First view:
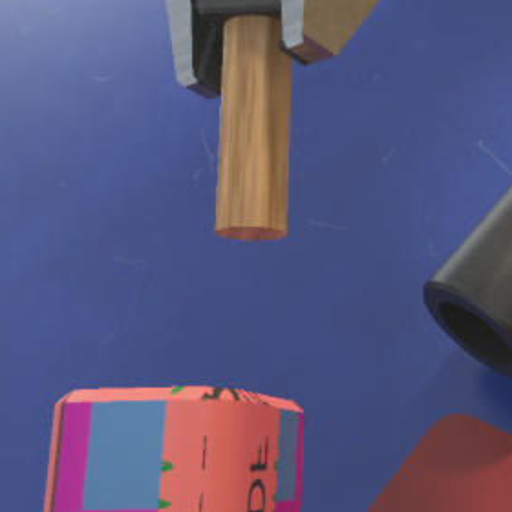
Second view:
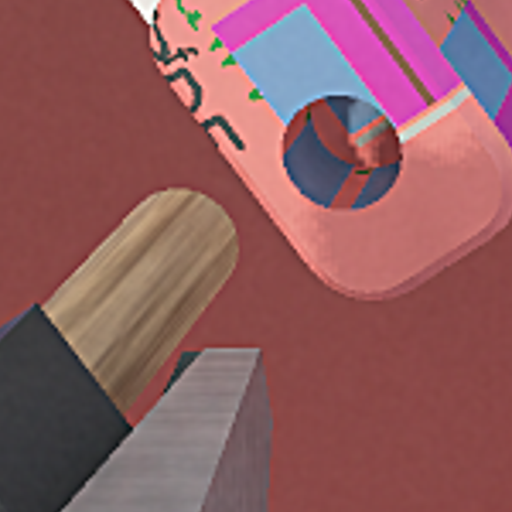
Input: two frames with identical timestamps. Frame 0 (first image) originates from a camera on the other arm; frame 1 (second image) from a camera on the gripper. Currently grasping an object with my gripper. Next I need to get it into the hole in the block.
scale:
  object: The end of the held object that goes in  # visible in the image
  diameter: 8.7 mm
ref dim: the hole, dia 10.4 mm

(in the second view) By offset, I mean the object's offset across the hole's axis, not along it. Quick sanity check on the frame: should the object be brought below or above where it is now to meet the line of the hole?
Below
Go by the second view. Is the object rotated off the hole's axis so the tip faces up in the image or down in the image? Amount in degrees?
down, 2 degrees
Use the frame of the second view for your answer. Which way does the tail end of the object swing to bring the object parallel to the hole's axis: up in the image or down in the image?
down
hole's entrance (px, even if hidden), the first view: (213, 399)
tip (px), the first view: (251, 233)
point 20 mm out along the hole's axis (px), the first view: (223, 243)
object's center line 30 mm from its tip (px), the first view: (259, 12)
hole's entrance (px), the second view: (341, 153)
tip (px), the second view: (181, 244)
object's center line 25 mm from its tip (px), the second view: (41, 408)
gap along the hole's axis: 20.1 mm
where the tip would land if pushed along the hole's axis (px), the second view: (260, 142)
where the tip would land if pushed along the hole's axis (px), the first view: (241, 395)
